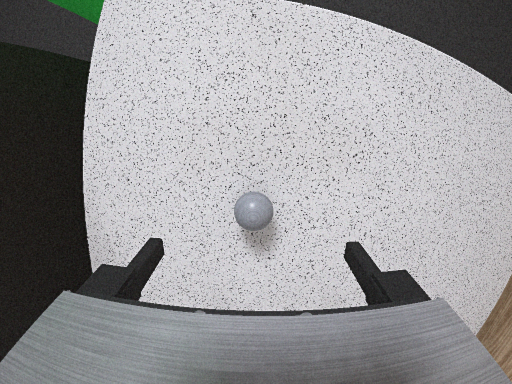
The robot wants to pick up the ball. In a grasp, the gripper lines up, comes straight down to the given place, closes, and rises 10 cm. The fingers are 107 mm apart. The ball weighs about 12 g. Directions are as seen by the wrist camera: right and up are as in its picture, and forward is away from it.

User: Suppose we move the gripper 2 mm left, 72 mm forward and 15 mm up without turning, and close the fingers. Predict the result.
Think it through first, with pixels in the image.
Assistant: Open fingertips: (190, 212) and (315, 214)
Their height above the table: 18 mm
Way in: clear.
The fingers overlap it by 15 mm from their tips.
Width at the pads: 32 mm
Once gripped, the pads press on it about 10° from head-on.
Weight: about 12 g
Center of mass: (253, 211), 2 mm horizontally from the middle of where it's gripped
The pads can hold that.
Answer: It's held firmly, and lifts cleanly.

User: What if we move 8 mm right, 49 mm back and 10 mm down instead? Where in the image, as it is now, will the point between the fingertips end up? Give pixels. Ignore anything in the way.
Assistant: (274, 301)

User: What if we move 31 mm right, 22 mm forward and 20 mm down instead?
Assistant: (300, 271)

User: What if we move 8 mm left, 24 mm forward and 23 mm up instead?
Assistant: (242, 207)

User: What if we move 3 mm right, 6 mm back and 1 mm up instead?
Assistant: (259, 251)

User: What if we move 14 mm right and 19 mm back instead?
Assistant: (283, 259)

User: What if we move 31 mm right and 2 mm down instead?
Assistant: (307, 252)

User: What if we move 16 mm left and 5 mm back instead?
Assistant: (225, 252)

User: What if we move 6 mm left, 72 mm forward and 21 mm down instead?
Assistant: (248, 255)
